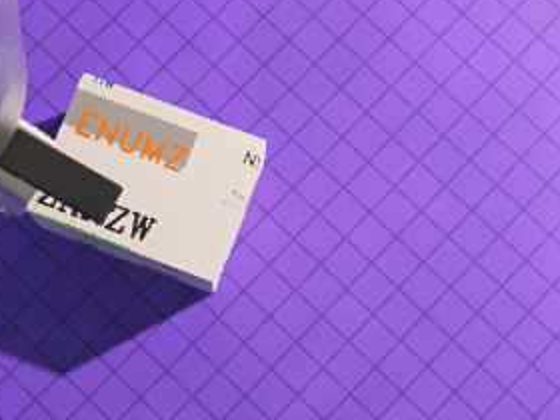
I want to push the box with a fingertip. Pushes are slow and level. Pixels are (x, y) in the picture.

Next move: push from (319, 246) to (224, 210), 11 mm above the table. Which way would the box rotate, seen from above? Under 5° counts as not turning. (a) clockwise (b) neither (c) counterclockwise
b
